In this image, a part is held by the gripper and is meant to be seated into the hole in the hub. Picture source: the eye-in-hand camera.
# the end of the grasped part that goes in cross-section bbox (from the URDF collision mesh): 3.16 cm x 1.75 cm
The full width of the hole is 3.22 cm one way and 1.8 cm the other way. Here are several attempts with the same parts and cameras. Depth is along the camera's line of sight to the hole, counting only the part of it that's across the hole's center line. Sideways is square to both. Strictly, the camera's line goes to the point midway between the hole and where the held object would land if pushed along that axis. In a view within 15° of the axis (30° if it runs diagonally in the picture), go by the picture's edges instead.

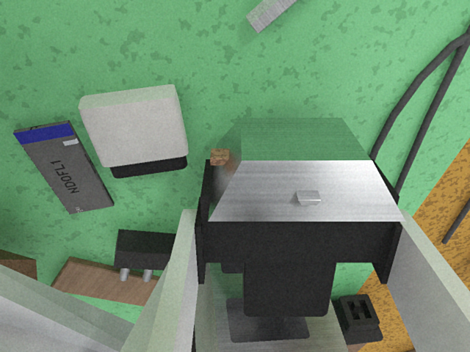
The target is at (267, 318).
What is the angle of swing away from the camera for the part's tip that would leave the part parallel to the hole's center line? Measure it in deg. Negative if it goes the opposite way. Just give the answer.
5.5
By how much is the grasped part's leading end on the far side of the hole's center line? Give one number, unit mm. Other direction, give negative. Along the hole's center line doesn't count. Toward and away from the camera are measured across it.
6
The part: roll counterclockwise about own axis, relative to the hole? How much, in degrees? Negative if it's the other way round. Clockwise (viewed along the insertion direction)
-9.5
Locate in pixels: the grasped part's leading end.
(282, 299)
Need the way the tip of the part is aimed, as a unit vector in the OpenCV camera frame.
[0.00, 0.87, 0.50]

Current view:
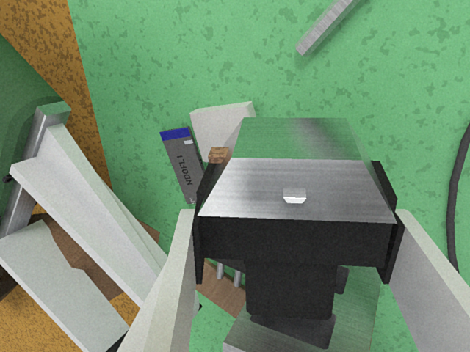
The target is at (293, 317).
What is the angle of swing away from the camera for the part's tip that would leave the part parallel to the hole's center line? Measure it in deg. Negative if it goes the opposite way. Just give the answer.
0.3
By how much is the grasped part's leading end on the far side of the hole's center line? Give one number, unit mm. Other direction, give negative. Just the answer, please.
-2
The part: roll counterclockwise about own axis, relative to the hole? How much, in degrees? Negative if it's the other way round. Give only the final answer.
17.8
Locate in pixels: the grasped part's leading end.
(288, 300)
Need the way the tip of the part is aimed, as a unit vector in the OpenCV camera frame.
[0.04, 0.87, 0.48]

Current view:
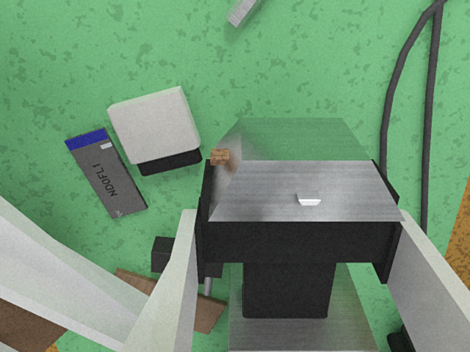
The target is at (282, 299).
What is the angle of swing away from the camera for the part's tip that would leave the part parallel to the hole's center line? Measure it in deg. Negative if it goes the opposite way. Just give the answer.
0.0
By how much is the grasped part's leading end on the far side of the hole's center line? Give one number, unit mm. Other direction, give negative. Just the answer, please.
0
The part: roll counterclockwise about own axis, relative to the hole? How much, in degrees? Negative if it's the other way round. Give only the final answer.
0.0
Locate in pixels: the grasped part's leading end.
(282, 299)
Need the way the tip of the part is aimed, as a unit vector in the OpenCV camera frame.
[0.00, 0.87, 0.50]

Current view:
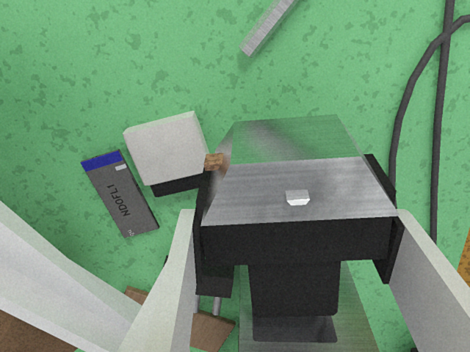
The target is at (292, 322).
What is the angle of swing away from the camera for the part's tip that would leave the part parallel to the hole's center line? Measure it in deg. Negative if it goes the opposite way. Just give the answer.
-2.8
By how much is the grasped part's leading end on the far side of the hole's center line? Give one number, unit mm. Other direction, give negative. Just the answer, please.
3
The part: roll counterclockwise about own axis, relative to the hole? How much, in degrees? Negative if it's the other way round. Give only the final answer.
-1.1
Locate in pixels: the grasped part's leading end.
(292, 299)
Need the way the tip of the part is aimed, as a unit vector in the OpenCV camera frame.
[0.09, 0.87, 0.49]

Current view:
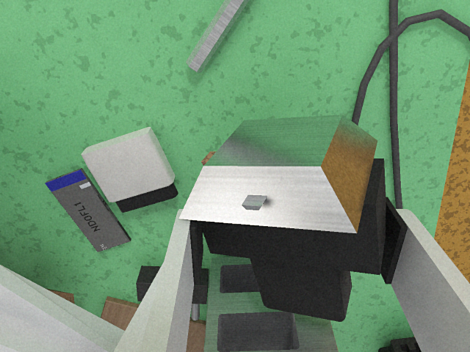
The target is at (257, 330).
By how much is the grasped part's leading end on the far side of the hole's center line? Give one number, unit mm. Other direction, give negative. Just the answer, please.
5
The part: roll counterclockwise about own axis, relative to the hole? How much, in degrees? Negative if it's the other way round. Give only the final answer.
-23.8
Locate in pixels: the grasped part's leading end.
(307, 297)
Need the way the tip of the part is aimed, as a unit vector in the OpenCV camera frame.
[0.23, 0.84, 0.48]

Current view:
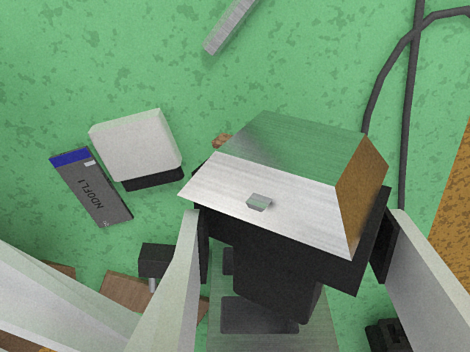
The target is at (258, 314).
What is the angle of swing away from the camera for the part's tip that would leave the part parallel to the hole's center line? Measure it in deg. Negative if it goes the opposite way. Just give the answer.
0.4
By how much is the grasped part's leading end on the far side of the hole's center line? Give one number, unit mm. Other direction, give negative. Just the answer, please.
2
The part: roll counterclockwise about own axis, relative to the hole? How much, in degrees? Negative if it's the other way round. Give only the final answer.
-29.3
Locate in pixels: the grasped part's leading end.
(276, 293)
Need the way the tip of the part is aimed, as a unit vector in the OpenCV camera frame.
[-0.01, 0.82, 0.57]

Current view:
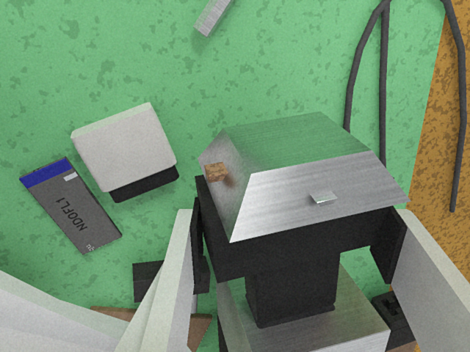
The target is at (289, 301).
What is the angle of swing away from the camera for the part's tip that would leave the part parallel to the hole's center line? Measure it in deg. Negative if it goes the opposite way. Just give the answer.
-1.4
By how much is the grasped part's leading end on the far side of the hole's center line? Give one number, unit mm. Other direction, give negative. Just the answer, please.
0
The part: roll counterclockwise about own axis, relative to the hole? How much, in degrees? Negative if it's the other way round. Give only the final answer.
-0.7
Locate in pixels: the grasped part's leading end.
(289, 297)
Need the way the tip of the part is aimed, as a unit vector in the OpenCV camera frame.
[0.07, 0.85, 0.52]

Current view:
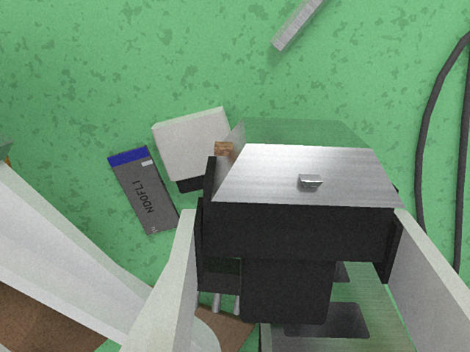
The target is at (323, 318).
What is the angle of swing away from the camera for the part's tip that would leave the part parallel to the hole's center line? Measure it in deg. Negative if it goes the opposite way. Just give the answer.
4.5
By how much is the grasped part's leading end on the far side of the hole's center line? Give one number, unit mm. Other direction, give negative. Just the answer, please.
-5
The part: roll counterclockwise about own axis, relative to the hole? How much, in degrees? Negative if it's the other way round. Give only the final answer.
1.5
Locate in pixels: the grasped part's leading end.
(280, 307)
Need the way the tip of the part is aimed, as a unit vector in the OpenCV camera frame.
[-0.04, 0.92, 0.38]
